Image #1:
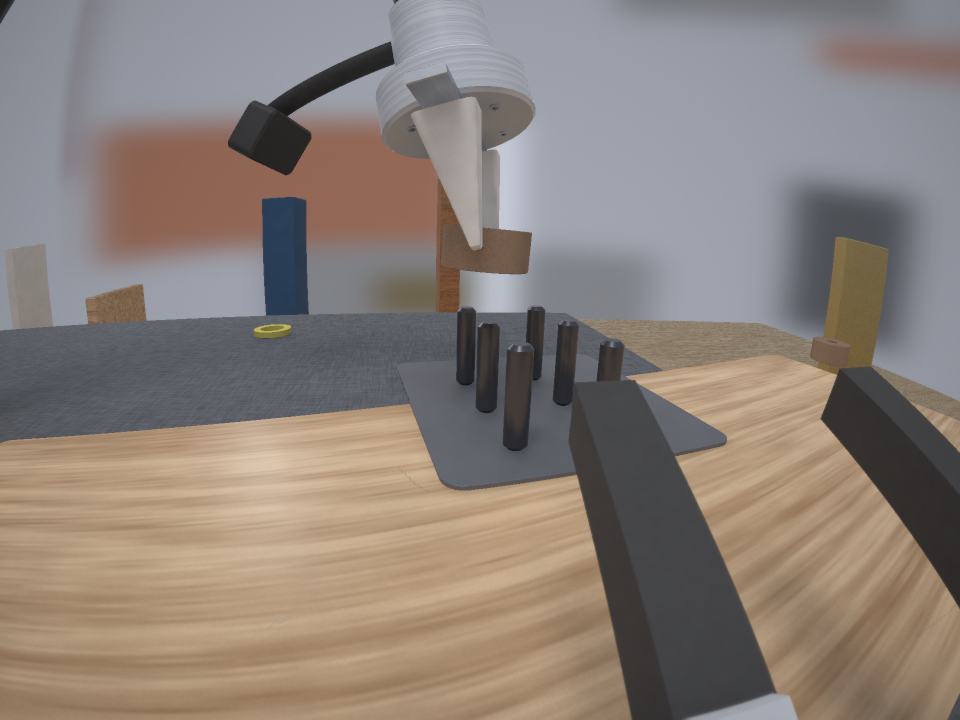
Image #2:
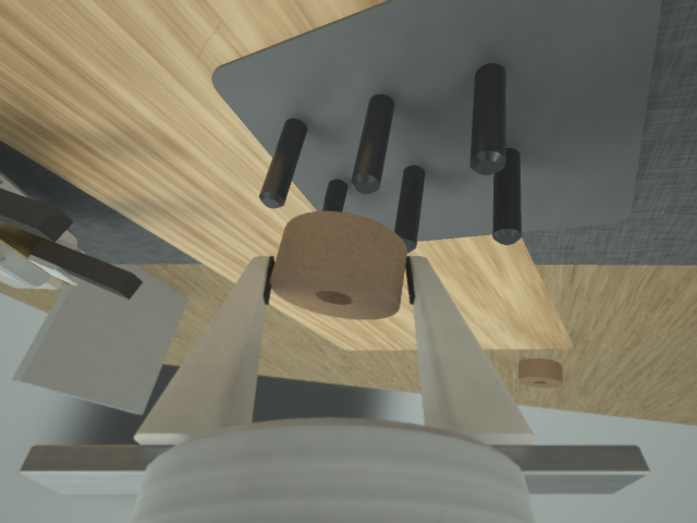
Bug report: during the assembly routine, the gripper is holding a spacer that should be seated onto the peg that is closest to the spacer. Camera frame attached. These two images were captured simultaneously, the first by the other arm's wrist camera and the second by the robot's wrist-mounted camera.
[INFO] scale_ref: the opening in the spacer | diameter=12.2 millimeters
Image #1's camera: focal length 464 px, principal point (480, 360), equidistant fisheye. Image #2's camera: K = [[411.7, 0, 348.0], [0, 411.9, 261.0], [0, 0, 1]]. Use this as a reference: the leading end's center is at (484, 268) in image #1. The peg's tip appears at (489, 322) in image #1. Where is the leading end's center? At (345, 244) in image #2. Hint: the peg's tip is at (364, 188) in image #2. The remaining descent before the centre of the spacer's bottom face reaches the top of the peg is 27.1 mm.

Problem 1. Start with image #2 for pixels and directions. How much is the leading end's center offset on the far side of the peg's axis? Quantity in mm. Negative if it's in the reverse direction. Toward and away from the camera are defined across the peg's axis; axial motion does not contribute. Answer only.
-2

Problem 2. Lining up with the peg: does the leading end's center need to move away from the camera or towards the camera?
Away

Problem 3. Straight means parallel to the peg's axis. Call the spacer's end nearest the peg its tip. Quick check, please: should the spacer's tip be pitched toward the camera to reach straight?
No

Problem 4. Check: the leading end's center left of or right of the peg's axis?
Left

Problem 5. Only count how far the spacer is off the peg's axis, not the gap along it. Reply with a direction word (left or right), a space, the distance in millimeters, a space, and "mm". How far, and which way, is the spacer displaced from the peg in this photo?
left 3 mm

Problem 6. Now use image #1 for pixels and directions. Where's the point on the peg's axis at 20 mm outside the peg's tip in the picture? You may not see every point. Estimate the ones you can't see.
(490, 282)

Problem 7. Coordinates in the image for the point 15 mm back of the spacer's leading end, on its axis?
(487, 237)

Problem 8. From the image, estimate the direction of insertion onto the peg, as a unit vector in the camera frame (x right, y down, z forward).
[-0.03, 0.96, 0.28]

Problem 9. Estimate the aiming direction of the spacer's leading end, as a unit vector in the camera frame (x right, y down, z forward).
[-0.09, 0.95, 0.28]

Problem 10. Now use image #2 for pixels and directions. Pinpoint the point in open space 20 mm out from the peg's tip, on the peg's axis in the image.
(355, 232)

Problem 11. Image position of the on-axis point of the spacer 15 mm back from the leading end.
(337, 284)

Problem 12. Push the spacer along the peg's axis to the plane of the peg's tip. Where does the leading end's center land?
(358, 182)

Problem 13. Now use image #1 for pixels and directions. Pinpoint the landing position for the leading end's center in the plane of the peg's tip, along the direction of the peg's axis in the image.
(482, 322)

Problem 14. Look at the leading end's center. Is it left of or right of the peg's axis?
Left
